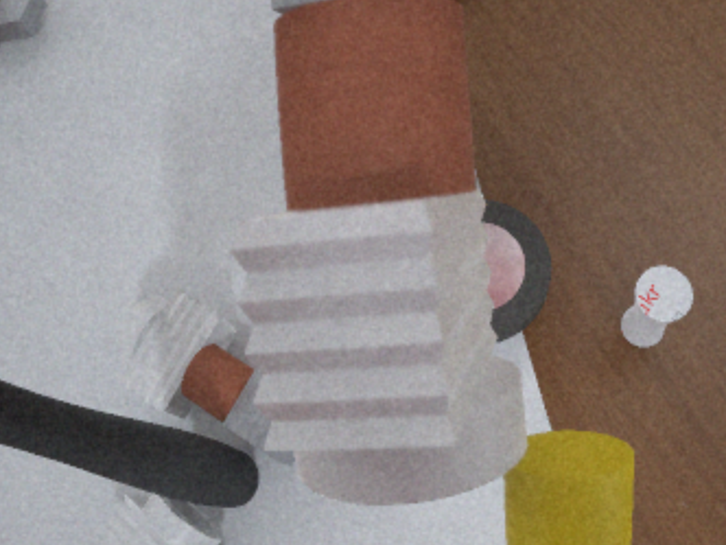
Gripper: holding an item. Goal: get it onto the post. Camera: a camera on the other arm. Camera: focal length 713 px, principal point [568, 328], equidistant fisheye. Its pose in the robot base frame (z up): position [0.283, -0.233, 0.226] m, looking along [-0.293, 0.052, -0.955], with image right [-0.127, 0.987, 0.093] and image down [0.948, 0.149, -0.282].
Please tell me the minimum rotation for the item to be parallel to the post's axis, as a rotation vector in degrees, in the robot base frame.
[-2, -2, -3]
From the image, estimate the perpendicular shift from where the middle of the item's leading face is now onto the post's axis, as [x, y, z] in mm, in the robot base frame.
[-4.9, 17.3, -3.4]
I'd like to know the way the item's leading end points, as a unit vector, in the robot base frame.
[0.85, 0.22, -0.49]
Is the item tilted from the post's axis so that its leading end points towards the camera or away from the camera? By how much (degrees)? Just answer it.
away, 1 degree
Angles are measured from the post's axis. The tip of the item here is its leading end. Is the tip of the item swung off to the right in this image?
Yes.
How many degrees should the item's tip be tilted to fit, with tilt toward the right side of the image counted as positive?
-4°
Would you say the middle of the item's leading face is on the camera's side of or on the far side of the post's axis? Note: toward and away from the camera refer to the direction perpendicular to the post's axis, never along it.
camera's side
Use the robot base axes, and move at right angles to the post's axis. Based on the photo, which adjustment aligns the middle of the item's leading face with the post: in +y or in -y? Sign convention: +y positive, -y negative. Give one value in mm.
17.3
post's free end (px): [568, 452]
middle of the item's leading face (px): [411, 453]
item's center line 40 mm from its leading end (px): [372, 84]
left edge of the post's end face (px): [502, 454]
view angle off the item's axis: 68 degrees
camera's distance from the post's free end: 8.4 cm
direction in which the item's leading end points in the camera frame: [0.07, 0.97, 0.23]
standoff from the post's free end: 1.9 mm
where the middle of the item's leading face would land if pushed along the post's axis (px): [413, 469]
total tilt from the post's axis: 4 degrees
